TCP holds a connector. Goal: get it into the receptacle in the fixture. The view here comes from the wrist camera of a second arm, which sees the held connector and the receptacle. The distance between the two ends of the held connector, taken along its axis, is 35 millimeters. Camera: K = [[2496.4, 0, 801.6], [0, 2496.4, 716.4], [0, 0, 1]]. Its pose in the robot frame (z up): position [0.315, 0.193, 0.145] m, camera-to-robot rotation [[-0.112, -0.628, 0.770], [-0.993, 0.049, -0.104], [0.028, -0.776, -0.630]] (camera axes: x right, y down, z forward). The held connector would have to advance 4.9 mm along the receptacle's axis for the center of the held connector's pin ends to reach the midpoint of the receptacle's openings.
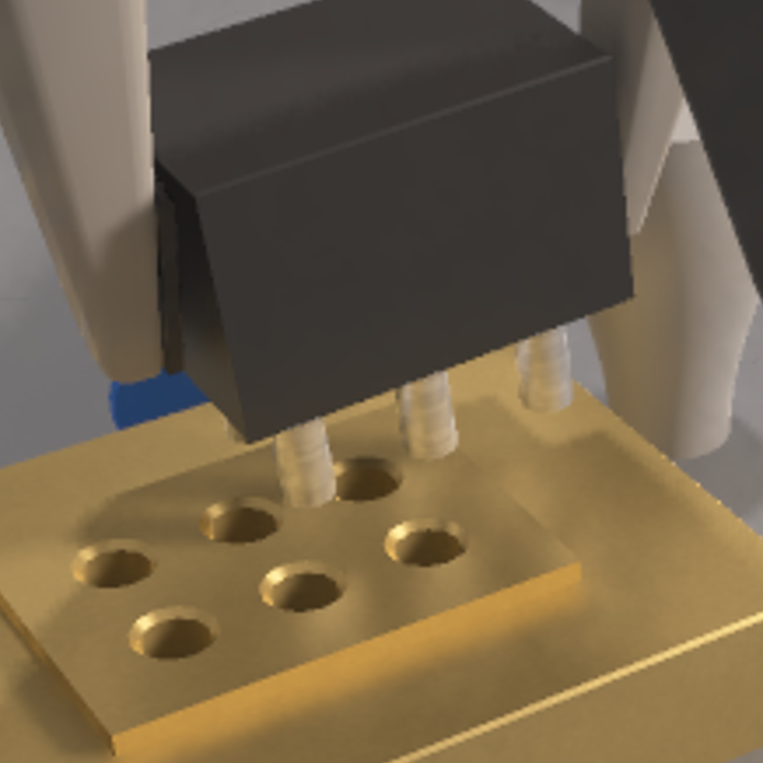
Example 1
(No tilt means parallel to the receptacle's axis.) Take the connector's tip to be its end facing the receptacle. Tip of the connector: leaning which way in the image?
Right

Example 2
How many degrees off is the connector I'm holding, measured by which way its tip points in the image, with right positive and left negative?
4°

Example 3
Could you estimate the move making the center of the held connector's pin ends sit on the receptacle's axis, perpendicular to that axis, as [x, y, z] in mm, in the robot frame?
[-14.2, 11.3, 0.0]

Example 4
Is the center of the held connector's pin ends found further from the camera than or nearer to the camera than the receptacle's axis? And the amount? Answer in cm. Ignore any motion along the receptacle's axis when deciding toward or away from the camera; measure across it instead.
further, 1.31 cm

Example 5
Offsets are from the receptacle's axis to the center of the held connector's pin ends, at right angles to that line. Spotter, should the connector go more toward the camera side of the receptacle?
Yes

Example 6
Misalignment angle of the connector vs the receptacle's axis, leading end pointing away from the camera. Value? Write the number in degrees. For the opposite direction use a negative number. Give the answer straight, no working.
+2

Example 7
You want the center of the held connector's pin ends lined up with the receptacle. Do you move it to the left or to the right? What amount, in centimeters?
left, 1.25 cm

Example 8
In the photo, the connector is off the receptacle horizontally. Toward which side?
The right side

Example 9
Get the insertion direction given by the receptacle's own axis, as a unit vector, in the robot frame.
[0.00, 0.00, -1.00]

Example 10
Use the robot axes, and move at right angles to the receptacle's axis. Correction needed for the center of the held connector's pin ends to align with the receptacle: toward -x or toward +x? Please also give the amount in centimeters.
-x, 1.42 cm

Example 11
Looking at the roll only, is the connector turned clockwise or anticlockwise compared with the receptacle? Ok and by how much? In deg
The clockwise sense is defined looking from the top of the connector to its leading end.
clockwise, 1°
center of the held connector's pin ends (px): [400, 413]
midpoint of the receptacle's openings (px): [272, 552]
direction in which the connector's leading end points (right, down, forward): [0.03, 0.75, 0.66]
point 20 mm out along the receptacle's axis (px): [246, 354]
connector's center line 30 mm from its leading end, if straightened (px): [373, 107]
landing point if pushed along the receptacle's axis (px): [404, 458]
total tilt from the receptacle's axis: 4°
